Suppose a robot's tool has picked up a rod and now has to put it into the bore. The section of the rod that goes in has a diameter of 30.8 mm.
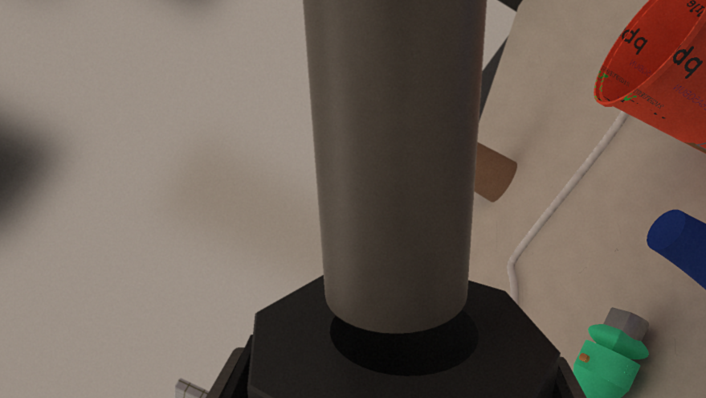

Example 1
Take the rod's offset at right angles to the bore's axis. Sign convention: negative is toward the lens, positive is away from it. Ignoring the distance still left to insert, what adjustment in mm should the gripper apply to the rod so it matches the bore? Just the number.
-1
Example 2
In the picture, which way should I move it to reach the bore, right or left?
right
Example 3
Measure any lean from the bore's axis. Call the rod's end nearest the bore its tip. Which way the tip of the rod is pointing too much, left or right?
It points too much to the right.
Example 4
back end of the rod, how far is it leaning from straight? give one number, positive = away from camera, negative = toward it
-3.7°
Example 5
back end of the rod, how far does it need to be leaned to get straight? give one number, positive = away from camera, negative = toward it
+3.7°
